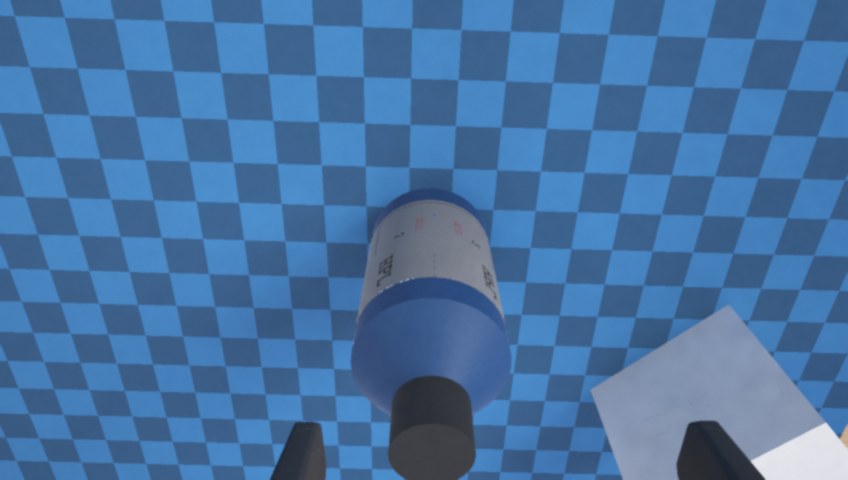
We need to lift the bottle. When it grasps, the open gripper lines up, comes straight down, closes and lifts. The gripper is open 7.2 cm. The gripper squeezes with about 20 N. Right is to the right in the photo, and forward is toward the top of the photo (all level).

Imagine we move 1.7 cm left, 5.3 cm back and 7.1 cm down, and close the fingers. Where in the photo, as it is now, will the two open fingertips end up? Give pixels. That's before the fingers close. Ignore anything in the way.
(319, 392) and (521, 391)

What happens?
It's held firmly, and lifts cleanly.

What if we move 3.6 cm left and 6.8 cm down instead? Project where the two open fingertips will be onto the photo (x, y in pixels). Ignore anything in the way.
(243, 270) and (477, 269)

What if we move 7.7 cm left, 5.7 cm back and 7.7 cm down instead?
(163, 387) and (357, 387)

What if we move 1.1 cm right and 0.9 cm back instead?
(380, 474) and (726, 474)

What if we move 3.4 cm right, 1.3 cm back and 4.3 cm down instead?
(473, 355) and (731, 355)
